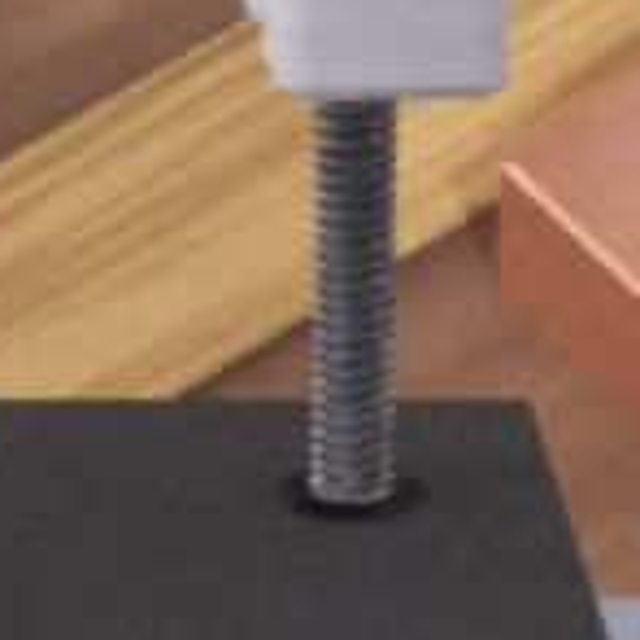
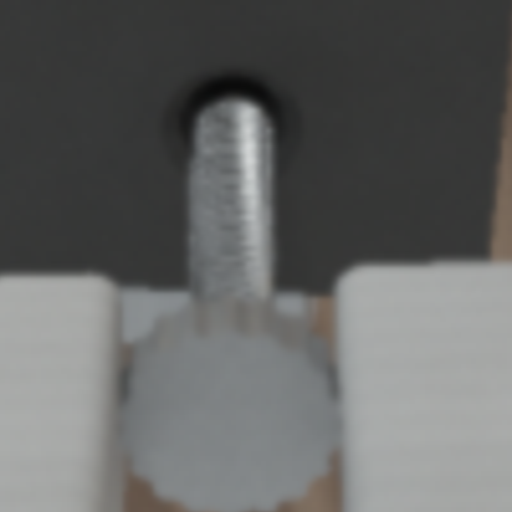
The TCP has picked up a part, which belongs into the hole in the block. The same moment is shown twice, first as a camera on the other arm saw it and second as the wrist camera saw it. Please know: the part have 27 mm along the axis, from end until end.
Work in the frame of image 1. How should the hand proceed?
It's lined up and straight, so guide it straight in.
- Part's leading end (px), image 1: (351, 490)
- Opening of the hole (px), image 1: (351, 493)
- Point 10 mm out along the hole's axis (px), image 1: (354, 287)
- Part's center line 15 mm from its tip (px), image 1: (355, 175)
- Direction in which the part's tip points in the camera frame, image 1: [0.00, 0.93, 0.37]
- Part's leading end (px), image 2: (232, 131)
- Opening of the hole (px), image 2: (232, 130)
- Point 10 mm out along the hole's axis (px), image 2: (231, 226)
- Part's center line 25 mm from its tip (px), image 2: (230, 403)
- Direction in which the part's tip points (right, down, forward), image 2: [-0.01, -0.49, 0.87]
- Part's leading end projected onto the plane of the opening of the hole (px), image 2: (232, 130)
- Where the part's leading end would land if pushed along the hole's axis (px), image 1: (351, 493)
